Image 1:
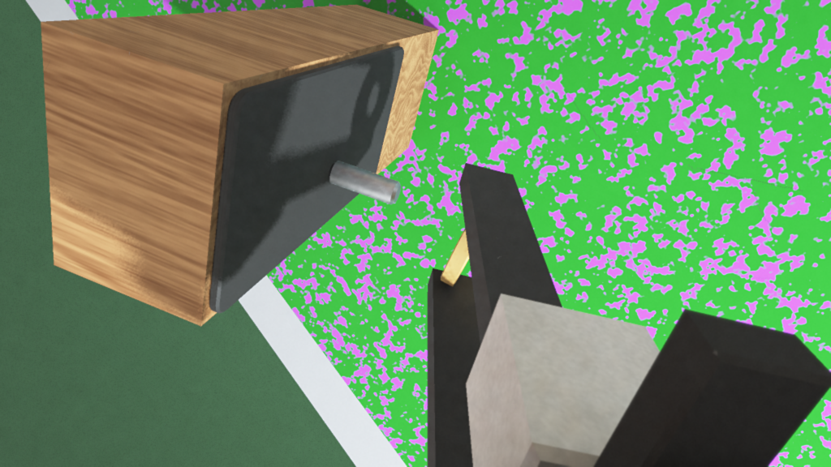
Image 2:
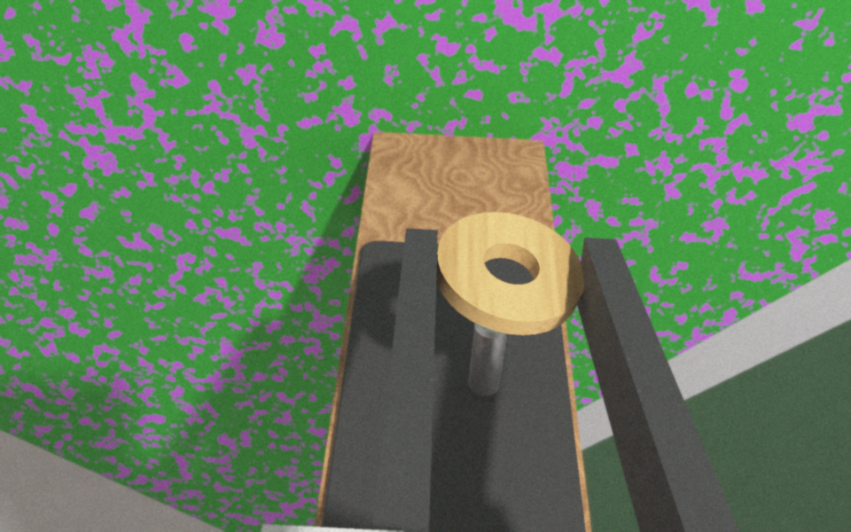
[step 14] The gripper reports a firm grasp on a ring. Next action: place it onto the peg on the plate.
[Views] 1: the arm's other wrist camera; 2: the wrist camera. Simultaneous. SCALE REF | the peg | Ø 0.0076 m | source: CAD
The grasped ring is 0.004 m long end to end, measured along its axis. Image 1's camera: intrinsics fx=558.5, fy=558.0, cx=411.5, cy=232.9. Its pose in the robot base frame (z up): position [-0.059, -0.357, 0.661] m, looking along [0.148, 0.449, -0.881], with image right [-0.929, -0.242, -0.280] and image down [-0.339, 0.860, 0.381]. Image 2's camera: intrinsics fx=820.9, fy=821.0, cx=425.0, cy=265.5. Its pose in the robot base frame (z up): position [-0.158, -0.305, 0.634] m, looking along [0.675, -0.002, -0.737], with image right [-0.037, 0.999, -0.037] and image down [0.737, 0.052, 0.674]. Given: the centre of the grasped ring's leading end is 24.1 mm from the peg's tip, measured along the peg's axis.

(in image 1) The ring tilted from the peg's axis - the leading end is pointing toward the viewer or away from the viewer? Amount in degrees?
Toward, 0.7°

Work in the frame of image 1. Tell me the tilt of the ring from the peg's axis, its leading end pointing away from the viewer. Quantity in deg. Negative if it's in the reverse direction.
-0.7

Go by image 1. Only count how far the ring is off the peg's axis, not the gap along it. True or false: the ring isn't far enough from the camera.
True

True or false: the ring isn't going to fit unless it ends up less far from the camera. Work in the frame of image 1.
False
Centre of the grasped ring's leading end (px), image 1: (464, 235)
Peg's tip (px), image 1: (397, 194)
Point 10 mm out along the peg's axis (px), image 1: (428, 204)
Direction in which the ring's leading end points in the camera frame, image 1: [-0.87, -0.47, 0.13]
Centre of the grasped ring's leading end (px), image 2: (506, 278)
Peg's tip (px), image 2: (491, 323)
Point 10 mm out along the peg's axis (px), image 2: (496, 291)
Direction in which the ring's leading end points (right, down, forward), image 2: [-0.17, 0.69, 0.70]
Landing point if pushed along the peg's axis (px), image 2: (494, 359)
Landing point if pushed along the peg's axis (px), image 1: (386, 207)

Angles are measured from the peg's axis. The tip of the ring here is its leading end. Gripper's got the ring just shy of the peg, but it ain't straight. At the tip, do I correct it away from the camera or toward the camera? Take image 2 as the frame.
Toward

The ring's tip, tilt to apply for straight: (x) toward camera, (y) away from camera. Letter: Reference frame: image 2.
x
